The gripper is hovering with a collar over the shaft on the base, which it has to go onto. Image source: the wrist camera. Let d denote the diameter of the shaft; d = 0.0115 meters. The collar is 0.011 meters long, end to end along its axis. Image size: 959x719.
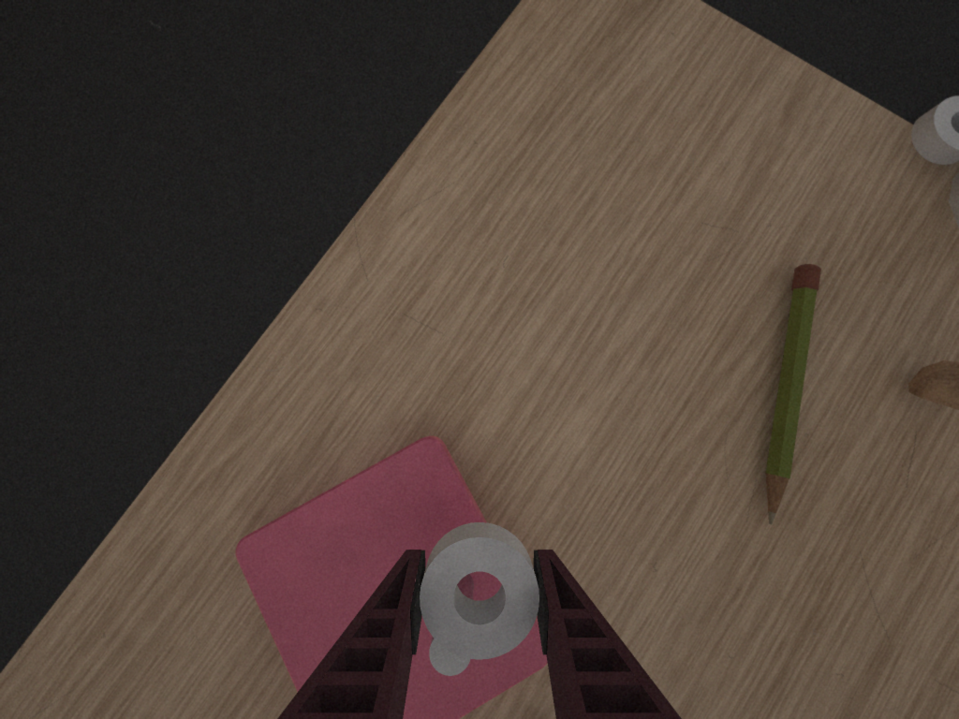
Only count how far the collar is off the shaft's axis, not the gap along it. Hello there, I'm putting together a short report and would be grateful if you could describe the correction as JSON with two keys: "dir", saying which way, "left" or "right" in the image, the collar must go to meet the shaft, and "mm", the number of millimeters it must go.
{"dir": "left", "mm": 6.0}

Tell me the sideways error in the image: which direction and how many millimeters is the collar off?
Right, 6.0 mm

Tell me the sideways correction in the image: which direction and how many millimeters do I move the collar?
Left, 6.0 mm

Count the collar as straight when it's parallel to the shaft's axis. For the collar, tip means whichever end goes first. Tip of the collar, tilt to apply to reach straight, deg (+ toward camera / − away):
-5.5°

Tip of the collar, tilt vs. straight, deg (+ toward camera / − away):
5.5°

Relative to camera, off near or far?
Near
